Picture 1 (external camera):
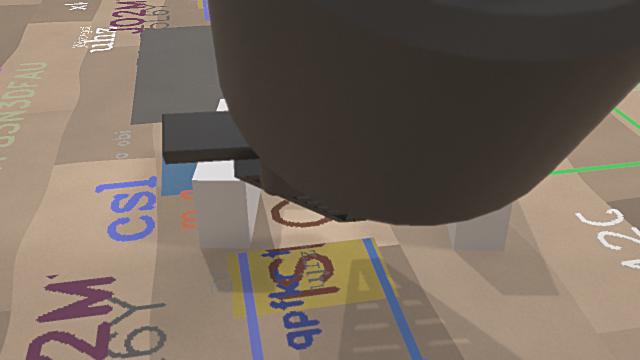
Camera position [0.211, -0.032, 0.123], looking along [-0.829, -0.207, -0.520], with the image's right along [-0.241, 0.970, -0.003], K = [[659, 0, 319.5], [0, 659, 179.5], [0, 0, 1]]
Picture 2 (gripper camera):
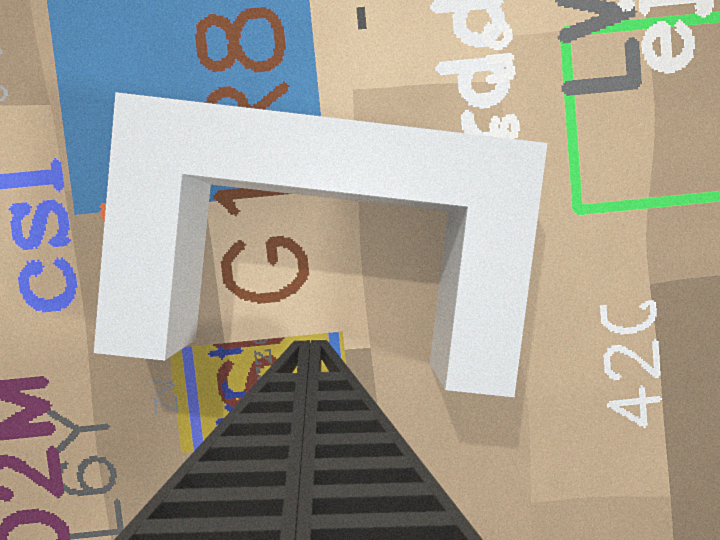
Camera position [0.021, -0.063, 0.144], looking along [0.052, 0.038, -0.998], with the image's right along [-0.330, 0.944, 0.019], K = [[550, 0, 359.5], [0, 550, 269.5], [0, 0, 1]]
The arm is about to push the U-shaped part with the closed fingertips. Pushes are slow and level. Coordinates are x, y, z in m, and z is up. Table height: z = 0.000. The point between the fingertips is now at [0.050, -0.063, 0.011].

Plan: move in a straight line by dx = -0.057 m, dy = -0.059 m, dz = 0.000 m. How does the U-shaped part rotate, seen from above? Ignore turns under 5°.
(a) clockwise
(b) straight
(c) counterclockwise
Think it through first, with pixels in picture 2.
The push goes from [311, 347] to [153, 41].
In picture 2, it goes mostly up.
The center of mass is at [325, 217].
The push's line passes left of the center of mass.
Pushing up, left of the center of mass, turns it clockwise.
Answer: a
